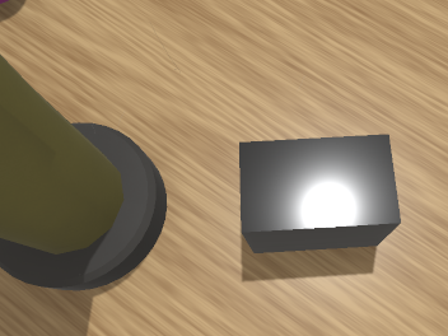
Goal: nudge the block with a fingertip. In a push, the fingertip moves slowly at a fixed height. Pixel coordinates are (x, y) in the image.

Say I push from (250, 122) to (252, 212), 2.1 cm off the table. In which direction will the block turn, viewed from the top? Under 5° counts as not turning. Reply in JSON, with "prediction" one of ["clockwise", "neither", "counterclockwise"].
{"prediction": "counterclockwise"}
